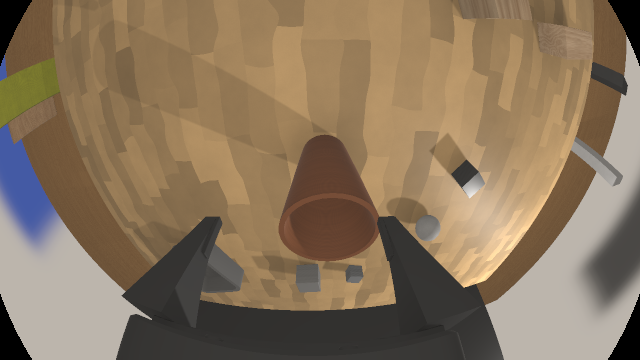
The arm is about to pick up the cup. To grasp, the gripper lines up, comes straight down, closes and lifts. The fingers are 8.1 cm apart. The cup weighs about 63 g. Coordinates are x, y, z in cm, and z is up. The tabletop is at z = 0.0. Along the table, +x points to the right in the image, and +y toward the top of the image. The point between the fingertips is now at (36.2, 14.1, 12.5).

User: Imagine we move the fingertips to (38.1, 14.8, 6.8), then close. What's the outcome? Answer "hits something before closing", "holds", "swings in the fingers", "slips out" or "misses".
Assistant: slips out

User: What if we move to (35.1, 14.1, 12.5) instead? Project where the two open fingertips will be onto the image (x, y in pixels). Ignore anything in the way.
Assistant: (205, 219) and (357, 221)

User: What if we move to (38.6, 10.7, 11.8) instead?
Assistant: (275, 250) and (399, 246)

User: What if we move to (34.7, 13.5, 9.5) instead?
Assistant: (219, 193) and (342, 193)

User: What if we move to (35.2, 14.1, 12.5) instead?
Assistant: (206, 218) and (359, 220)
